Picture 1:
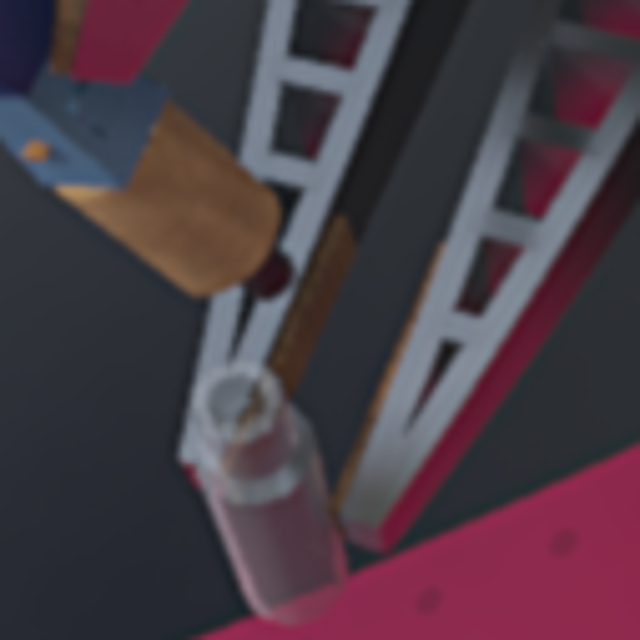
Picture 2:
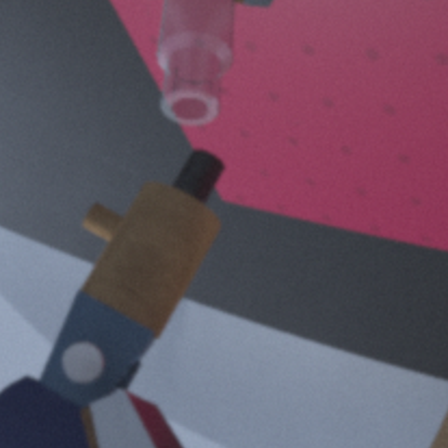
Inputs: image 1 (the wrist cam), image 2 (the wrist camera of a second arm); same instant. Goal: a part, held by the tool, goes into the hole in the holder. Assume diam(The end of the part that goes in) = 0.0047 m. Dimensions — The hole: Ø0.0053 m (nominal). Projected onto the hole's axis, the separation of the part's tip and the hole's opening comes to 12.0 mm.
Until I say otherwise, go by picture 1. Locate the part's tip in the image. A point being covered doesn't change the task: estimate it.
[274, 278]
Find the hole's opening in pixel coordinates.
[237, 398]
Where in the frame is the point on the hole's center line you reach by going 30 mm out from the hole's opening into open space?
[169, 198]
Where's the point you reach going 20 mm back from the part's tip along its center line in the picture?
[126, 155]
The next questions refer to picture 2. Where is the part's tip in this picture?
[209, 159]
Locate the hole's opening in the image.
[190, 109]
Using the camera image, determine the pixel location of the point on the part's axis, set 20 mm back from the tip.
[129, 297]
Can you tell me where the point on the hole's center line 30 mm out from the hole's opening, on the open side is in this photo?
[172, 310]
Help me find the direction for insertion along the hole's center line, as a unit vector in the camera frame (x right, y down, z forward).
[0.08, -0.77, 0.64]
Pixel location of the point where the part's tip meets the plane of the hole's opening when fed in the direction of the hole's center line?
[213, 84]
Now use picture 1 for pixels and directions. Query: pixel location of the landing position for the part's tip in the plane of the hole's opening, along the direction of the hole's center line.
[294, 352]
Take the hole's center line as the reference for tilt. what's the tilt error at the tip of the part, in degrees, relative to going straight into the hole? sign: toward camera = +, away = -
+8°
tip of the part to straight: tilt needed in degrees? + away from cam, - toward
+8°
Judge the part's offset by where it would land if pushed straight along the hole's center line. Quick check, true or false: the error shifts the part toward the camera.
False
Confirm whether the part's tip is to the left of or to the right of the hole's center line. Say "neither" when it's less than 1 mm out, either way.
Right
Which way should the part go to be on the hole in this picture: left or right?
left
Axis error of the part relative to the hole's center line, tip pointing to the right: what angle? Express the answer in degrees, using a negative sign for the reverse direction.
25
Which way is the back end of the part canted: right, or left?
It's canted left.
